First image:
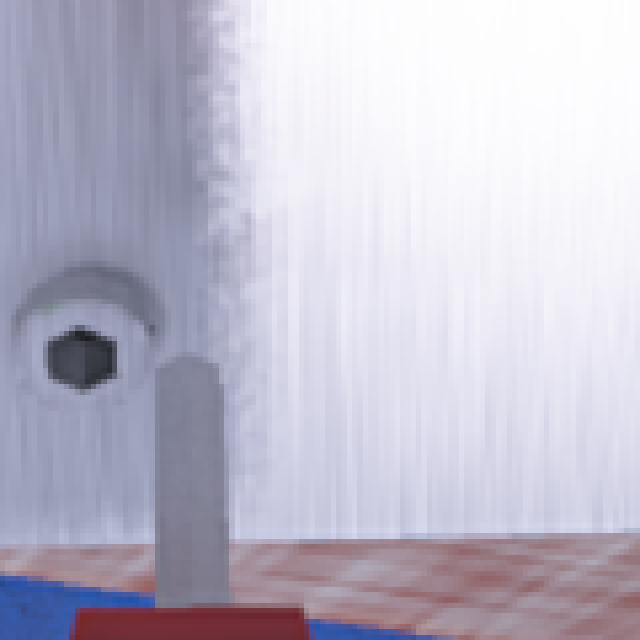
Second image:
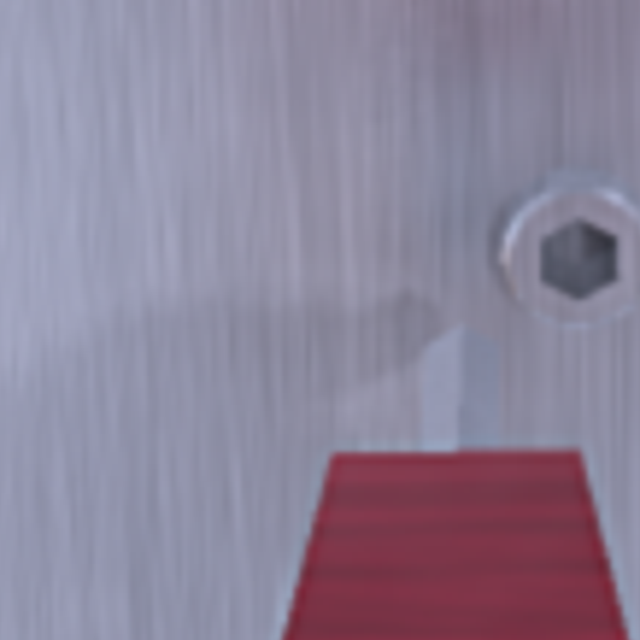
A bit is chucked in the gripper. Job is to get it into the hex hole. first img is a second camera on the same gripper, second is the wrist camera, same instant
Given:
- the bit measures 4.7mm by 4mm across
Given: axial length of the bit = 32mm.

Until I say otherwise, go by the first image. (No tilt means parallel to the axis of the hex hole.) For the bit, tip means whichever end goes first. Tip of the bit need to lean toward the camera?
No

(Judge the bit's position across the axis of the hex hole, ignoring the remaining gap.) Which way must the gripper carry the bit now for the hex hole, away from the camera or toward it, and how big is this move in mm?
Away from the camera, 3.5 mm.

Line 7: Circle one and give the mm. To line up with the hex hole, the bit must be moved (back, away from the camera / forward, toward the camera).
Back, away from the camera, 3.5 mm

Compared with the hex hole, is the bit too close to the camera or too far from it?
Too close

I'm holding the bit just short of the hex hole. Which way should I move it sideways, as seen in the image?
Left.
